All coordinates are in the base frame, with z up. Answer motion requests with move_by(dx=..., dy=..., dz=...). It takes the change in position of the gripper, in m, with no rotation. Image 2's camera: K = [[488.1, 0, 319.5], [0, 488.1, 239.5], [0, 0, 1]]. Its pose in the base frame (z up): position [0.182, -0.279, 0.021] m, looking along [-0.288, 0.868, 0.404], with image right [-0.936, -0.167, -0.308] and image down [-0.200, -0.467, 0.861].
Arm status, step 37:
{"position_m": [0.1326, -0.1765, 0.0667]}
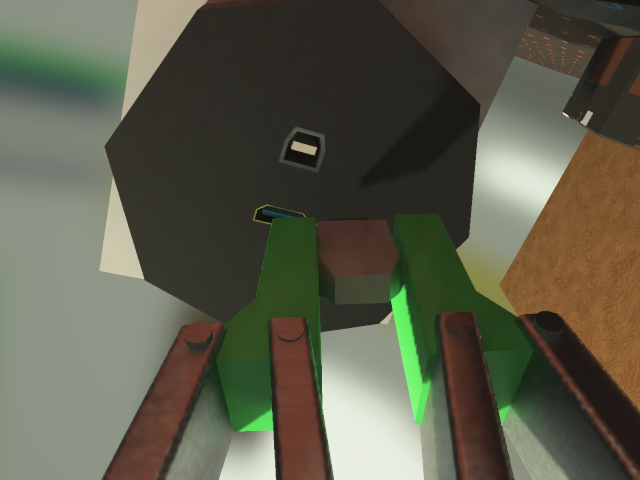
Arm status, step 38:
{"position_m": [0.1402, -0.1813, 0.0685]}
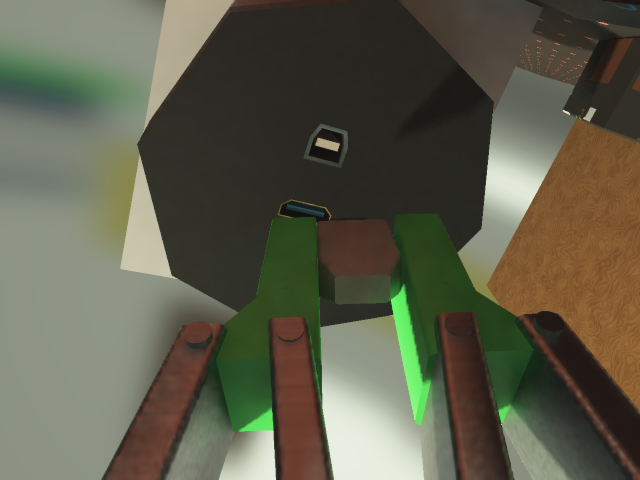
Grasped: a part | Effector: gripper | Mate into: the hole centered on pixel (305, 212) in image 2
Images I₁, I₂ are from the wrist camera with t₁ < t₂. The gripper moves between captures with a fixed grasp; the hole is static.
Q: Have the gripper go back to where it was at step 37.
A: move_by(dx=-0.0076, dy=0.0048, dz=-0.0018)

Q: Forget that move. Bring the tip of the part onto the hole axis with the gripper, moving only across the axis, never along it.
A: move_by(dx=0.0098, dy=0.0000, dz=0.0029)
